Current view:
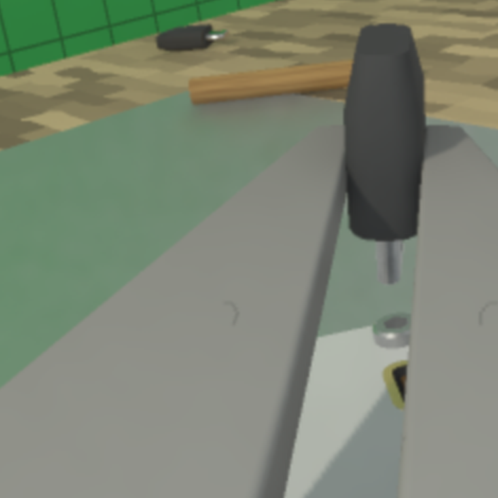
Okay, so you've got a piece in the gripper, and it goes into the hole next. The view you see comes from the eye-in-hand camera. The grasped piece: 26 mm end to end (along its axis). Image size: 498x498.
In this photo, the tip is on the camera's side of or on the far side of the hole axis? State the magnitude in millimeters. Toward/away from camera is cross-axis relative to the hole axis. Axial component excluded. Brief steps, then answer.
Tip at (390, 266), hole at (409, 384)
Gap along the axis ≈ 12.7 mm
Pushed straight in, it lands at (404, 368)
Its miss has a component of 16.8 px away from the camera
Scale that way ≈ 4.6 px/mm
Offset = 16.8 / 4.6 = 3.7 mm
Answer: 3.7 mm to the far side
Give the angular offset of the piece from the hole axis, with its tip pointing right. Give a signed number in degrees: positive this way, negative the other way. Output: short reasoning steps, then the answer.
Tip at (390, 266)
20 mm back along its center line: (385, 96)
If it were straight, that would be at (366, 91)
The difference has a component of 18.1 px right
At about 9.74 px/mm, that's 18.1 / 9.74 = 1.9 mm
Its upper end leans asin(1.9 / 20) = 5° that way, so its tip points left
Answer: -5
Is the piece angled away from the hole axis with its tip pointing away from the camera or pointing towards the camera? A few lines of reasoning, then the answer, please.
If it were straight, the piece would be seen about 66° from end-on
It's seen about 60° from end-on
Its upper end leans 66 - 60 = 6° towards the camera, so its tip points away from the camera
Answer: away
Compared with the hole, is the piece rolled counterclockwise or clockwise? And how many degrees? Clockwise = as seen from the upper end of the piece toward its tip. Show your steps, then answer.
Across its tip, its midline runs from (379, 266) to (402, 266)
Matched to the hole, that would run from (379, 267) to (401, 264)
So it's rolled about 15° clockwise
Answer: 15° clockwise
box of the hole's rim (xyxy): [391, 365, 428, 405]
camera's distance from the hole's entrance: 12.2 cm
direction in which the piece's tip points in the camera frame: [0.00, 0.92, 0.40]
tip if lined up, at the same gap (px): (395, 280)
